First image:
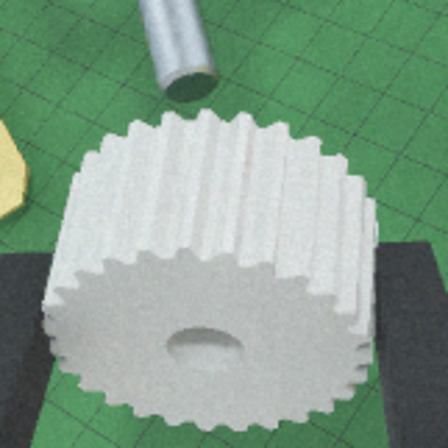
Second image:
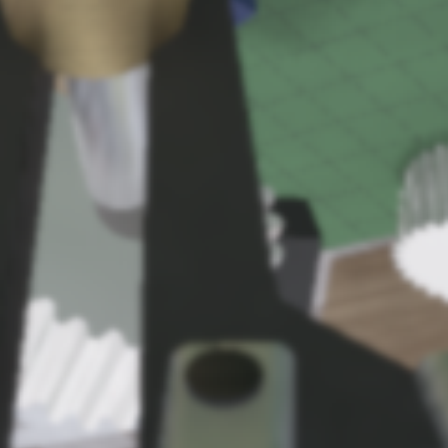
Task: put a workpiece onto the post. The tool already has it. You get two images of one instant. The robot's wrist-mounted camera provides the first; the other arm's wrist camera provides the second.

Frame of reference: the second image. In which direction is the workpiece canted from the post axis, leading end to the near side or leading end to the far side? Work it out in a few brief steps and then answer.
Leading end at (131, 207)
10 mm back along its center line: (108, 256)
If it were straight, that would be at (135, 238)
The difference has a component of 15.4 px to the near side
At about 8.26 px/mm, that's 15.4 / 8.26 = 1.9 mm
Its rear end leans asin(1.9 / 10) = 11° that way, so its leading end points to the far side
Answer: Far side
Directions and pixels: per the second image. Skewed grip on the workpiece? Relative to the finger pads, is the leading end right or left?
Right
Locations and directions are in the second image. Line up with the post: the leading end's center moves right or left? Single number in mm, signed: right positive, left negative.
-0.4
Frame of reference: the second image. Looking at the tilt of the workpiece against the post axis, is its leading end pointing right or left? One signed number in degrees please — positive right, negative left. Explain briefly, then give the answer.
Leading end at (131, 207)
10 mm back along its center line: (108, 256)
If it were straight, that would be at (135, 238)
The difference has a component of 29.8 px left
At about 8.72 px/mm, that's 29.8 / 8.72 = 3.4 mm
Its rear end leans asin(3.4 / 10) = 20° that way, so its leading end points right
Answer: 20
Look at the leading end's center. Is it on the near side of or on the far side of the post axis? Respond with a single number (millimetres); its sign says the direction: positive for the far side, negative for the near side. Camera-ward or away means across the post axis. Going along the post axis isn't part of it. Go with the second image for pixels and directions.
2.8
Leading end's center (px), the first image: (224, 216)
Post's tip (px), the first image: (191, 88)
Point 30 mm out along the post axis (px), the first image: (252, 318)
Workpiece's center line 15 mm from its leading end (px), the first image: (209, 325)
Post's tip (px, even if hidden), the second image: (122, 176)
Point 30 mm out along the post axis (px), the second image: (137, 273)
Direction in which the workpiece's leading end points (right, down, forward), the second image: [0.29, -0.65, -0.71]
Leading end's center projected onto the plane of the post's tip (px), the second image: (123, 150)
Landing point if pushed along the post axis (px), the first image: (193, 100)
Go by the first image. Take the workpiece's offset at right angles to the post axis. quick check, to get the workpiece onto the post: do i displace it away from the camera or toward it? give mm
toward the camera, 2.8 mm
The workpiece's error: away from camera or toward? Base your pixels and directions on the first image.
Away from the camera.
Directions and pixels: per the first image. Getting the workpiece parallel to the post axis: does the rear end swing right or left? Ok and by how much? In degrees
Right, 18°
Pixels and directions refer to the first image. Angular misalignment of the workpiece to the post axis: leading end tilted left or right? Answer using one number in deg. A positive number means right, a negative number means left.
18
